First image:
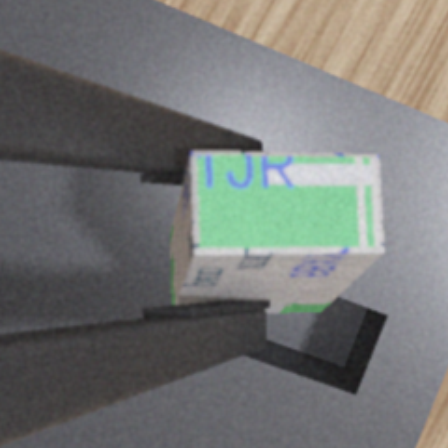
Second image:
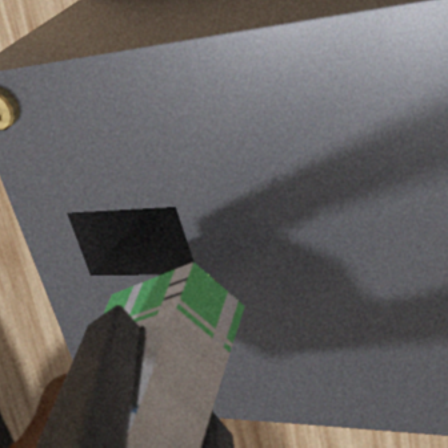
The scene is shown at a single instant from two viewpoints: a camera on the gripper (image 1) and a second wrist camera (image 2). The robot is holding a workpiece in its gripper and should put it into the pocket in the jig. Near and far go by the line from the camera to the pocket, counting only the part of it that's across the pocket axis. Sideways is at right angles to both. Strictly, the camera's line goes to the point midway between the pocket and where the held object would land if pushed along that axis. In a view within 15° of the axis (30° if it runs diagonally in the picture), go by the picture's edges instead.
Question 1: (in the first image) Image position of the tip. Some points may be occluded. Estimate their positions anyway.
(246, 274)

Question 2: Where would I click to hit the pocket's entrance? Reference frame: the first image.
(303, 330)

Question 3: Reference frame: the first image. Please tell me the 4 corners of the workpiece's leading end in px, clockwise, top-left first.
(173, 239), (313, 238), (316, 308), (175, 312)

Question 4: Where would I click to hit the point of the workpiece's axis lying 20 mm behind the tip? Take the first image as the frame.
(265, 242)

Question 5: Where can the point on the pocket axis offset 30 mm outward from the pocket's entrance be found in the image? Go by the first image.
(313, 367)

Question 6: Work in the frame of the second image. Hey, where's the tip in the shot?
(176, 297)

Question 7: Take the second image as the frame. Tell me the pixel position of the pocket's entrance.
(131, 242)

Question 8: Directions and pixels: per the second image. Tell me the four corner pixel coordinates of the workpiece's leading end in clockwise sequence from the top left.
(117, 292), (194, 262), (240, 302), (161, 328)

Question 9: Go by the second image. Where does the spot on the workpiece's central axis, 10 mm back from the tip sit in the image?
(153, 358)

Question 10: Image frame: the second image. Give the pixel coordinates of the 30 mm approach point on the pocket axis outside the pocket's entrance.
(22, 373)

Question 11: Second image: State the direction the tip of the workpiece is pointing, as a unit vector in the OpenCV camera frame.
[0.33, -0.65, 0.68]

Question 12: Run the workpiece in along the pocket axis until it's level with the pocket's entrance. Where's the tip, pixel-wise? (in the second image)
(196, 269)

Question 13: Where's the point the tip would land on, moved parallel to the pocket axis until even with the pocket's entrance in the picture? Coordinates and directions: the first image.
(246, 269)

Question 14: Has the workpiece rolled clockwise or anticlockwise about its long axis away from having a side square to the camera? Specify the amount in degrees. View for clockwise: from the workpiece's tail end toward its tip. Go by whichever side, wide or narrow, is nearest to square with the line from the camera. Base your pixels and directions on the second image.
31 degrees clockwise

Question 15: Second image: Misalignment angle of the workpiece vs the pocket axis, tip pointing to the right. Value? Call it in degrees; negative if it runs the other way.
-12

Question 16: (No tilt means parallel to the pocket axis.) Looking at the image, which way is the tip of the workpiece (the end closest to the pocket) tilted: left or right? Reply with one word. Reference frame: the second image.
left

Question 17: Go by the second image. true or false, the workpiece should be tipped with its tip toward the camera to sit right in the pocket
false

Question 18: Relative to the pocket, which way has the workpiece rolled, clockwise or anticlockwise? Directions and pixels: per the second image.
Anticlockwise

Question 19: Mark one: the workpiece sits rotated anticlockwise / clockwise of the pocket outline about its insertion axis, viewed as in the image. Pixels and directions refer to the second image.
anticlockwise

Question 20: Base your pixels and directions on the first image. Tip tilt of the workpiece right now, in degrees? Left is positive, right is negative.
+7°
